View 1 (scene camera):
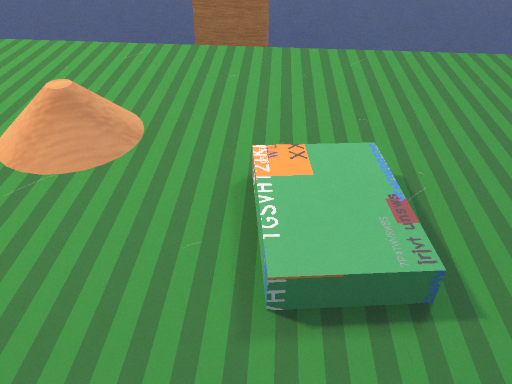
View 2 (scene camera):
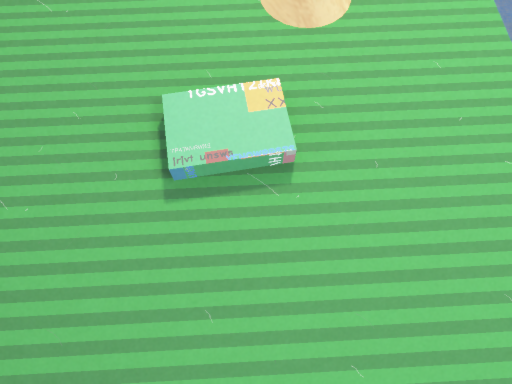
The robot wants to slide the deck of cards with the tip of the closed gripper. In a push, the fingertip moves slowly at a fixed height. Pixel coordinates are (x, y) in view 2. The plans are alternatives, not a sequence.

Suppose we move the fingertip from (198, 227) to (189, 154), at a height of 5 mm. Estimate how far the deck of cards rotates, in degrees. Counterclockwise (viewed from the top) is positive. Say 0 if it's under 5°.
-22

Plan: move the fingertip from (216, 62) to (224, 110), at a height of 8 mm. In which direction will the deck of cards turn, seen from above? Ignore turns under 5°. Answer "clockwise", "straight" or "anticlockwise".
straight

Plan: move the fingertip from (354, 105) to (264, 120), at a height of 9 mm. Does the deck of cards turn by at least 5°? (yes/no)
no

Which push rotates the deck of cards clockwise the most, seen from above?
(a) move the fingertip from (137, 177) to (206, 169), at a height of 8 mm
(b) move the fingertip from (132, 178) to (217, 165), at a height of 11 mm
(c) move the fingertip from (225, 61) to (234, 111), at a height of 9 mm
(c)

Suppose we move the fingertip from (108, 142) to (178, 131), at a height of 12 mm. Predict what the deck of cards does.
It slides along with almost no turn.
